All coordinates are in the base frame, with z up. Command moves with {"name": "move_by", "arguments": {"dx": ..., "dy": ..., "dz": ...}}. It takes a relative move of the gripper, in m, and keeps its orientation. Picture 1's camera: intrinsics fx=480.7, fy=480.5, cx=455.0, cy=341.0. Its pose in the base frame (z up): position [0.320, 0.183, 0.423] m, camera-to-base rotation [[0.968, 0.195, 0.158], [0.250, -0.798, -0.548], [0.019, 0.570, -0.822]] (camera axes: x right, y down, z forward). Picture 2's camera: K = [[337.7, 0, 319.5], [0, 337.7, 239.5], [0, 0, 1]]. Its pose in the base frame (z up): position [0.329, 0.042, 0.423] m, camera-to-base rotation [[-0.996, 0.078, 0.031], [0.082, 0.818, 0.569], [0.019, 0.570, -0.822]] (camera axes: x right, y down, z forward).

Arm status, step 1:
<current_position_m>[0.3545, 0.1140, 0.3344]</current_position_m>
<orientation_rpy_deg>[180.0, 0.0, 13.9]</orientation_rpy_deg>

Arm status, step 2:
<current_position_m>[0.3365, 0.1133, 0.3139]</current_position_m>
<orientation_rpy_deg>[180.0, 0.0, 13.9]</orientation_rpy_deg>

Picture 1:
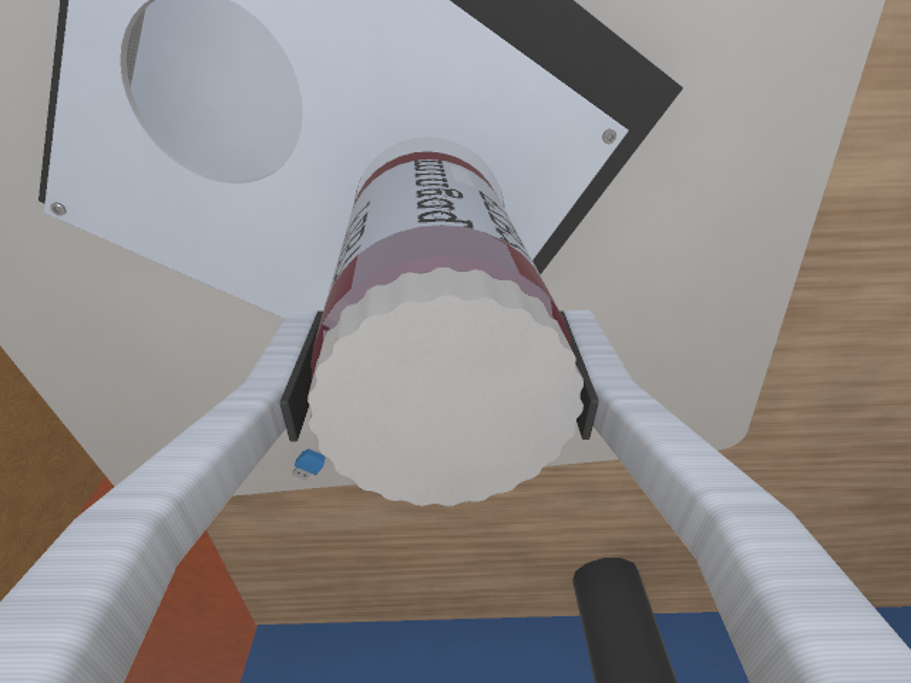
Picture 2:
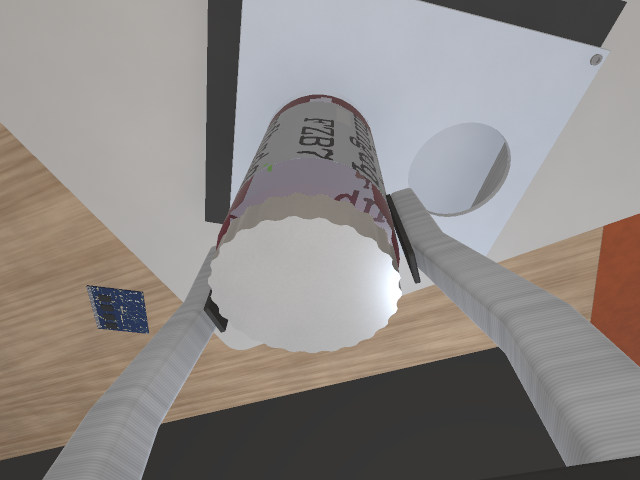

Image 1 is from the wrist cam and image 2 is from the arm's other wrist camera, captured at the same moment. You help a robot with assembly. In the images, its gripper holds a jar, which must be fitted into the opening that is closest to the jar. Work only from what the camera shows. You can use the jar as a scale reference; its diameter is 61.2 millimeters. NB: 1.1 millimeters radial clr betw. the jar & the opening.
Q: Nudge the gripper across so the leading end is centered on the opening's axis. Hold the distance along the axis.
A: {"name": "move_by", "arguments": {"dx": 0.0001, "dy": 0.0015, "dz": 0.0000}}
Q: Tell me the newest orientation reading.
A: [180.0, 0.0, 13.9]
